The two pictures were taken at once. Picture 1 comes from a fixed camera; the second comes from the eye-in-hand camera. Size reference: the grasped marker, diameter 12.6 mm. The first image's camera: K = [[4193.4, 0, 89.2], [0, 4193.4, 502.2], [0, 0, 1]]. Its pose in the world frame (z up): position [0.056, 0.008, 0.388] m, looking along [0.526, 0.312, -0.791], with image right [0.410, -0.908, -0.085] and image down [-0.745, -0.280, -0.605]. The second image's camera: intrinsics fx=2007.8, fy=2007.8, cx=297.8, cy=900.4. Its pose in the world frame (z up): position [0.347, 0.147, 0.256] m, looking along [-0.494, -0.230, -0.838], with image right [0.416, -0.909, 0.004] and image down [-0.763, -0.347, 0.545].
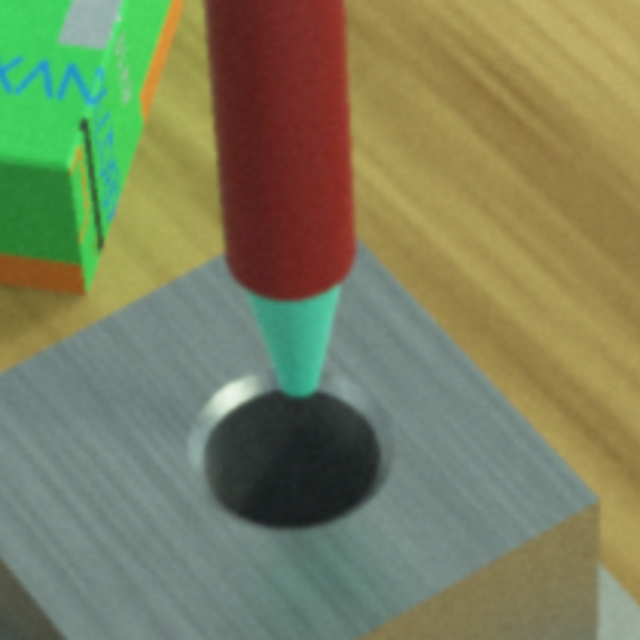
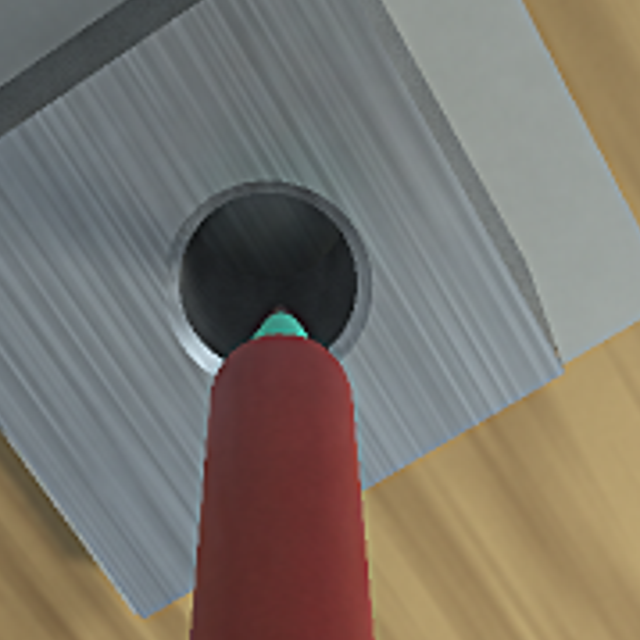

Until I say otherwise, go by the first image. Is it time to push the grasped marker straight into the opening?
Yes. It's lined up and straight, so slide it straight in.
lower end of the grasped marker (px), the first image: (301, 423)
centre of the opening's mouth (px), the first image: (290, 448)
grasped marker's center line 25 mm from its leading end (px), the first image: (291, 262)
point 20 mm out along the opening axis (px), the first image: (281, 323)
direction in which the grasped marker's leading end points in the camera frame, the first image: [0.08, 0.60, 0.80]
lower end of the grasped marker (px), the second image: (281, 311)
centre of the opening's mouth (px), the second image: (267, 288)
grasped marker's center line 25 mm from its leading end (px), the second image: (281, 397)
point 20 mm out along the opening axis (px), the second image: (266, 351)
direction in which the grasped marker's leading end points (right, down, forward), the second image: [-0.01, -0.55, 0.84]
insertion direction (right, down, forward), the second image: [0.00, -0.55, 0.84]
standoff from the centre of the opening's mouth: 5.1 mm
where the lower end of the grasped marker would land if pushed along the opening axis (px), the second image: (281, 296)
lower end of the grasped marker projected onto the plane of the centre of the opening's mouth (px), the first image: (304, 454)
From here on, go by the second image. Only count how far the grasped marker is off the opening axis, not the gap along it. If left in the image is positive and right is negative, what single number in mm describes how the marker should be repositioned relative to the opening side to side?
+1.4 mm
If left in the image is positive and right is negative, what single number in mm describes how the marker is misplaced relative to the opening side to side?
-1.4 mm
